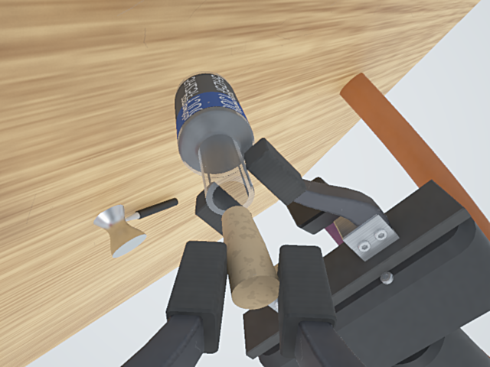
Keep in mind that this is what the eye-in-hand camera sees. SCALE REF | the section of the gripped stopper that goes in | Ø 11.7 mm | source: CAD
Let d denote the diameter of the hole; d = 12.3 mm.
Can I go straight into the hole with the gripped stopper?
Yes. It's lined up and straight, so push it straight in.
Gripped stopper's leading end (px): [236, 217]
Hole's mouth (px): [230, 196]
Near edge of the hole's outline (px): [226, 181]
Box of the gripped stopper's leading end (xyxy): [221, 205, 250, 228]
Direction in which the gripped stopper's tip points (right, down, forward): [-0.19, -0.56, 0.80]
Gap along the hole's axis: 10.9 mm
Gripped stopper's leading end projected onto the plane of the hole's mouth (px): [230, 196]
